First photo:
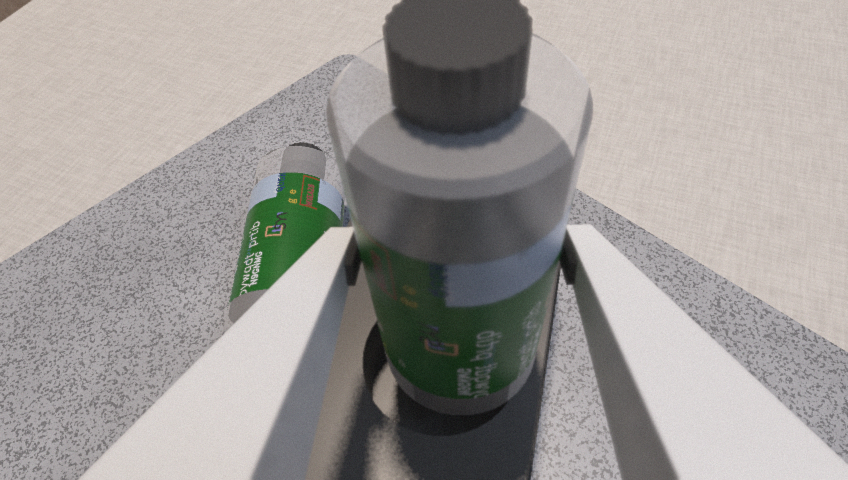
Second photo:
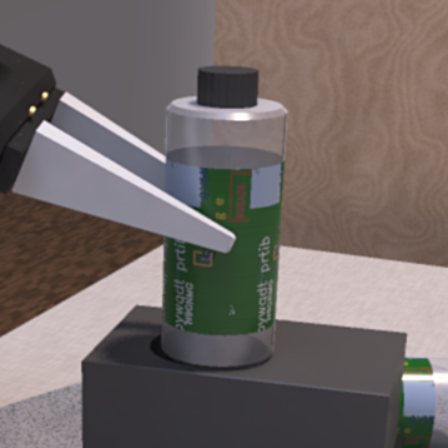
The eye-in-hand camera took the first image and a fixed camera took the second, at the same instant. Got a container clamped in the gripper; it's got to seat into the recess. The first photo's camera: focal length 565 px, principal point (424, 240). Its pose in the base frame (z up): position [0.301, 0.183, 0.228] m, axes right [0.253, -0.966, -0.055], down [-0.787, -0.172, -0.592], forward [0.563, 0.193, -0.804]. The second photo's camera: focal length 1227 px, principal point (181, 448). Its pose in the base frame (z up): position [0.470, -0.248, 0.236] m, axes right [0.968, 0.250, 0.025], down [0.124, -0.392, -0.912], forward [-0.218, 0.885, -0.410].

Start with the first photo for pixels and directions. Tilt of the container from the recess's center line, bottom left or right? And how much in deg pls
0°

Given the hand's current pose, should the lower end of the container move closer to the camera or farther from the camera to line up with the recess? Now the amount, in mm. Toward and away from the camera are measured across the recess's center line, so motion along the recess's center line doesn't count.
3.5 mm closer

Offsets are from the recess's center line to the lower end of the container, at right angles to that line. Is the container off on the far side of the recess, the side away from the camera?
Yes

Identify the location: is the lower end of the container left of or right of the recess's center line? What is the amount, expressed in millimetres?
5.8 mm right

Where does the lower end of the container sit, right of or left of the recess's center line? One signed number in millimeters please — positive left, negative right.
-5.8

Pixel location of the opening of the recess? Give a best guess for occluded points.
(440, 356)

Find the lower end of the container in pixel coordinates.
(460, 344)

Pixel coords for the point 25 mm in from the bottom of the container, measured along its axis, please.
(459, 302)

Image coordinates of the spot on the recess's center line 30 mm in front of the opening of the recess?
(437, 305)

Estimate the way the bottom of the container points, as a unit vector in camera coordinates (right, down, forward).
[0.06, 0.59, 0.80]

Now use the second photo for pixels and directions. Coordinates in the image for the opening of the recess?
(208, 346)

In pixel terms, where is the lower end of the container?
(217, 351)

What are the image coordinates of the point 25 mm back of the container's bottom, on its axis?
(219, 290)

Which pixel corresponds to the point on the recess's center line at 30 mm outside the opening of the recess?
(210, 273)

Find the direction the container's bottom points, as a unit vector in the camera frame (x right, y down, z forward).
[-0.02, 0.91, 0.41]

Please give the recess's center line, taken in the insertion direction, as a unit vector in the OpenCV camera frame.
[-0.02, 0.91, 0.41]

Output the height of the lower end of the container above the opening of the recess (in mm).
0.2

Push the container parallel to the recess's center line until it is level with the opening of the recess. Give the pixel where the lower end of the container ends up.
(217, 351)

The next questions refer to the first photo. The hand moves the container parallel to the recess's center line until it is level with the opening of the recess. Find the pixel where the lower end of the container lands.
(460, 345)
